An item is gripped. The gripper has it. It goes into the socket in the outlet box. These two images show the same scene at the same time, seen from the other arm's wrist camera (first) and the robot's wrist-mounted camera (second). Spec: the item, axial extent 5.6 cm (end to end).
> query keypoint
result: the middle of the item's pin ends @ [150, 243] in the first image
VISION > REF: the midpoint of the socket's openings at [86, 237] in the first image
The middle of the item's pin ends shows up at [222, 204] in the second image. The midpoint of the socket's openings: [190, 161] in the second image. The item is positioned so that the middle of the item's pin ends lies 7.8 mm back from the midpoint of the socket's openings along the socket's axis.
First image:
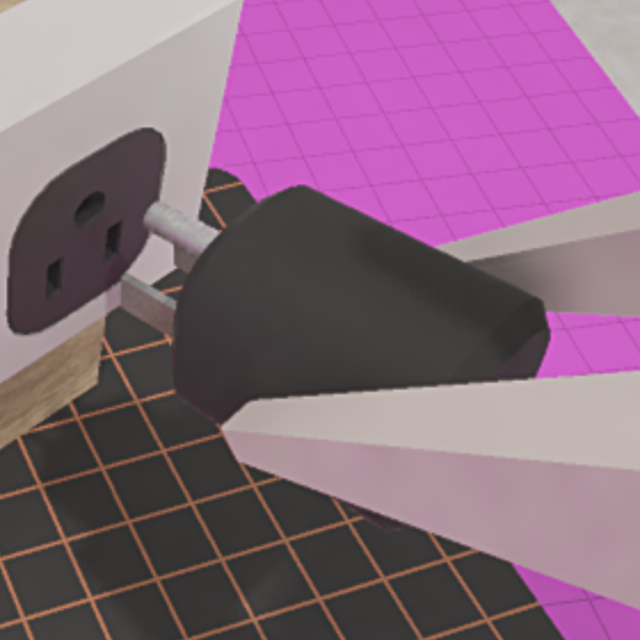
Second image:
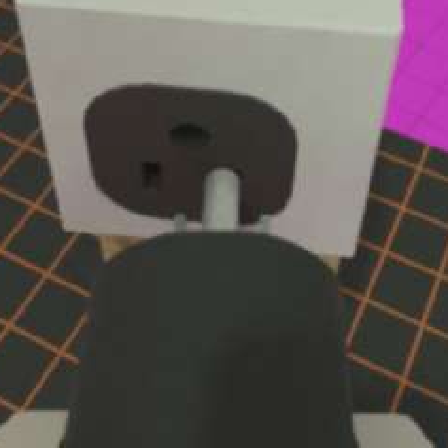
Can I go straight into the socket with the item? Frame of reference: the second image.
Not yet. Swing the item's tail end 4° left and 6° farther from the camera, pivoting on its tip. Shift the item 0.0058 m left and 0.0015 m farther from the camera. Then push it straight in.
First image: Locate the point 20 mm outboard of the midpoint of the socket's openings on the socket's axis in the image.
[178, 310]
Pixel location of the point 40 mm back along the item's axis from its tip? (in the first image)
[376, 370]
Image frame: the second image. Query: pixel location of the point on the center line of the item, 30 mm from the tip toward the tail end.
[213, 405]
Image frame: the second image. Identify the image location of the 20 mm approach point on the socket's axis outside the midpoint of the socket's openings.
[169, 279]
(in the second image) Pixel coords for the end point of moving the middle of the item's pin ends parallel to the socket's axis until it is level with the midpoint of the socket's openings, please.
[228, 161]
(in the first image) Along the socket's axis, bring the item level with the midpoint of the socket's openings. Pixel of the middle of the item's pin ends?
[114, 216]
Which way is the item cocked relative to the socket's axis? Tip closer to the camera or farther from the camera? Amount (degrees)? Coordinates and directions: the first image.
farther, 2°
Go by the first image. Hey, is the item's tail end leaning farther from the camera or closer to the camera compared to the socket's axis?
closer
